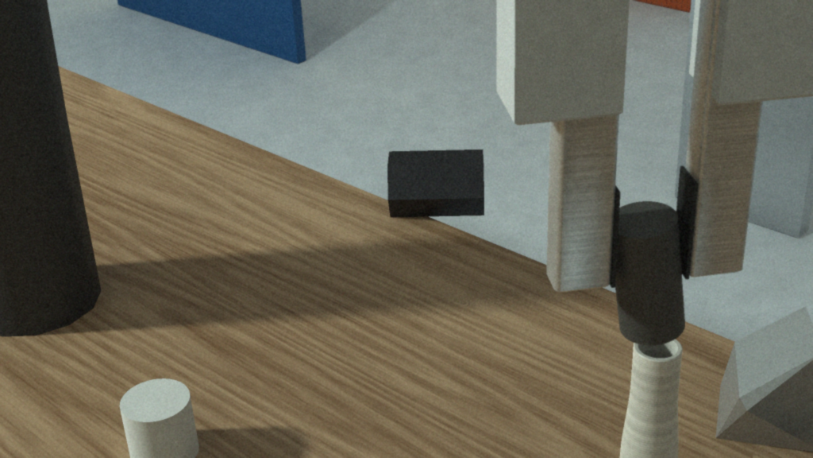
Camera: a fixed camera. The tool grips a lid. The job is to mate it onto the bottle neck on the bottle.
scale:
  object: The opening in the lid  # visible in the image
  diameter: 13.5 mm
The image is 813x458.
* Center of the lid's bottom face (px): (652, 326)
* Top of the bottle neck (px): (657, 346)
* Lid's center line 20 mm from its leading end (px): (646, 260)
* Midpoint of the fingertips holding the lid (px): (644, 273)
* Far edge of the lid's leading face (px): (653, 306)
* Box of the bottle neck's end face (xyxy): [633, 332, 682, 360]
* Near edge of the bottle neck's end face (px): (656, 360)
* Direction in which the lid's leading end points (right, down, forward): [0.18, 0.84, 0.52]
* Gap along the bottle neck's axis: 9.0 mm
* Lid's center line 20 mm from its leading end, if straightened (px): (657, 257)
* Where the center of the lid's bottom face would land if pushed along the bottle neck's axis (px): (649, 355)

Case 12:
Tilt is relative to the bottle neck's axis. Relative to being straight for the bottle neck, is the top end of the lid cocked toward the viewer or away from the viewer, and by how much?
Toward the viewer, 4.0°

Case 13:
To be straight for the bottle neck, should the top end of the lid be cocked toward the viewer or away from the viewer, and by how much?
Away from the viewer, 4.0°

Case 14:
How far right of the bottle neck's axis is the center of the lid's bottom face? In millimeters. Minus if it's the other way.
-1.8

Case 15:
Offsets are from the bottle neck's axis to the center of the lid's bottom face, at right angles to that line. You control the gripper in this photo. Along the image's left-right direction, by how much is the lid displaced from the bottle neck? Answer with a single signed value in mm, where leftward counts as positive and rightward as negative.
+1.8 mm

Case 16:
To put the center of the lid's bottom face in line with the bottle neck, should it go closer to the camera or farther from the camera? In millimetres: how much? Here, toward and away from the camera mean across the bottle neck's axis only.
4.2 mm farther

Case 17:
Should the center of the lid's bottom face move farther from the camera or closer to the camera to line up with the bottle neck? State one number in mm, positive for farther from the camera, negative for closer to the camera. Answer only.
+4.2
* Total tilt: 8.4°
